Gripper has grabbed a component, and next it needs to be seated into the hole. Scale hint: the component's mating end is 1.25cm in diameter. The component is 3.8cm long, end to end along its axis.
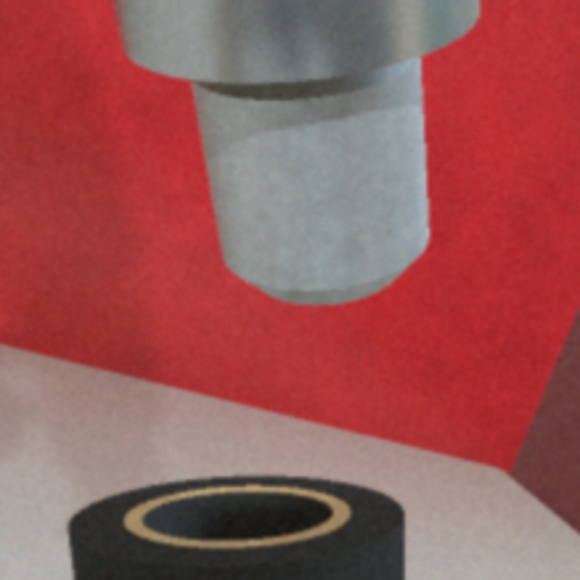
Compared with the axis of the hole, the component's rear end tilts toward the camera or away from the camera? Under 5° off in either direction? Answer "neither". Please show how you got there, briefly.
If it were straight, the component would be seen about 86° from end-on
It's seen about 64° from end-on
Its rear end leans 86 - 64 = 22° toward the camera, so its tip points away from the camera
Answer: toward
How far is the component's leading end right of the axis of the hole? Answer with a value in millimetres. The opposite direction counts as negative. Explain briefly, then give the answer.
Tip at x=328, y=270, hole at x=238, y=514
Gap along the axis ≈ 15.4 mm
Pushed straight in, it lands at x=335, y=513
Its miss has a component of 96.2 px right
Scale that way ≈ 15.11 px/mm
Offset = 96.2 / 15.11 = 6.4 mm
Answer: 6.4
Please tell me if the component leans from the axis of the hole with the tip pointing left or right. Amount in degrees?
right, 6°
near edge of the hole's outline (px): x=235, y=542
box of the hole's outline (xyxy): [141, 490, 333, 542]
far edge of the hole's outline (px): x=241, y=491
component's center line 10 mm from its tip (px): x=309, y=100
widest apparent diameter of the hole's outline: 192 px
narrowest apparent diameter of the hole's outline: 51 px
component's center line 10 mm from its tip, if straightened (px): x=324, y=90
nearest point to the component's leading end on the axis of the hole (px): x=224, y=271
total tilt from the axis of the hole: 22°
